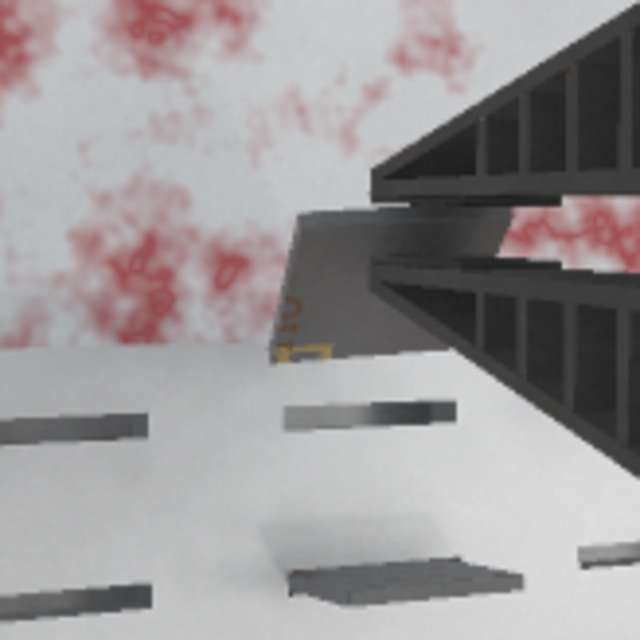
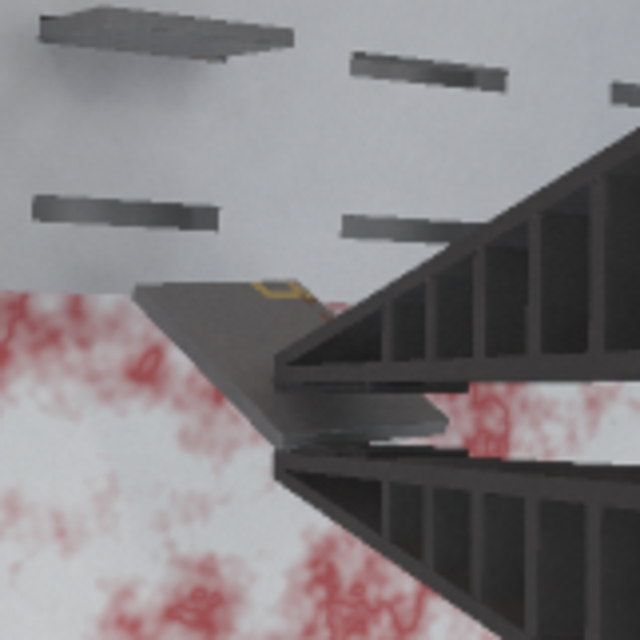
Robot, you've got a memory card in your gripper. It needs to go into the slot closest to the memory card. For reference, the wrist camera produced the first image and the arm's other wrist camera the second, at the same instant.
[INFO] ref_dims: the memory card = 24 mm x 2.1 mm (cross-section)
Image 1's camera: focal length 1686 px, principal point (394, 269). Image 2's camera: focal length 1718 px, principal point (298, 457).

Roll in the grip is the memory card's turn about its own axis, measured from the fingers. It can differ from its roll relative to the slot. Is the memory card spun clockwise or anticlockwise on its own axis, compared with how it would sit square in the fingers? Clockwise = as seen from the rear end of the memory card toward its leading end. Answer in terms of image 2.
Anticlockwise

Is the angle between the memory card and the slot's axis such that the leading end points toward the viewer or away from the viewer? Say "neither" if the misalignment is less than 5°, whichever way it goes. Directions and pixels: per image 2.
Toward

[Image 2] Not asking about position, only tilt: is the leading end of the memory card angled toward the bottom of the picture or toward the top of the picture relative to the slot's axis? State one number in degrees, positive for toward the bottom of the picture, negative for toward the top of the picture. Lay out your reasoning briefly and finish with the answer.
Leading end at (216, 288)
30 mm back along its center line: (357, 425)
If it were straight, that would be at (338, 304)
The difference has a component of 123.0 px toward the bottom of the picture
At about 9.29 px/mm, that's 123.0 / 9.29 = 13.2 mm
Its rear end leans asin(13.2 / 30) = 26° that way, so its leading end points toward the top of the picture
Answer: -26

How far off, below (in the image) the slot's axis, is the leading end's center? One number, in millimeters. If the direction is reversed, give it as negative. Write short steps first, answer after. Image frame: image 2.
Leading end at (216, 288), slot at (128, 213)
Gap along the axis ≈ 13.3 mm
Pushed straight in, it lands at (171, 283)
Its miss has a component of 66.0 px toward the bottom of the picture
Scale that way ≈ 7.98 px/mm
Offset = 66.0 / 7.98 = 8.3 mm
Answer: 8.3

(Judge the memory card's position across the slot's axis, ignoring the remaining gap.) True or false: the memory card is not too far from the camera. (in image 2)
False

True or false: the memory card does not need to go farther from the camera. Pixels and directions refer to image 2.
True
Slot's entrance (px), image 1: (371, 415)
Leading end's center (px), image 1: (363, 350)
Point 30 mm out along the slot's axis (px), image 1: (469, 416)
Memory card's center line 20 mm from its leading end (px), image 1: (389, 269)
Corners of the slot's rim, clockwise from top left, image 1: (281, 406), (455, 399), (456, 423), (282, 431)
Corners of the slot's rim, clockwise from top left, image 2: (33, 194), (219, 206), (218, 231), (32, 221)
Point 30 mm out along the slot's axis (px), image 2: (234, 217)
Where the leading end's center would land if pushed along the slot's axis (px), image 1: (325, 353)

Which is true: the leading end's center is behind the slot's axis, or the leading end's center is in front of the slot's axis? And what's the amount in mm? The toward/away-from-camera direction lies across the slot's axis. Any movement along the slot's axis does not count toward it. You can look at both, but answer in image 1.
In front, 6.3 mm

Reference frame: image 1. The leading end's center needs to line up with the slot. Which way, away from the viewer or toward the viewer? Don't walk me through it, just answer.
Away

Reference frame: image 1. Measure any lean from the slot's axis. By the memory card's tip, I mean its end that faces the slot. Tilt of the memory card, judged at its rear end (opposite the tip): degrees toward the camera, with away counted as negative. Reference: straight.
12°
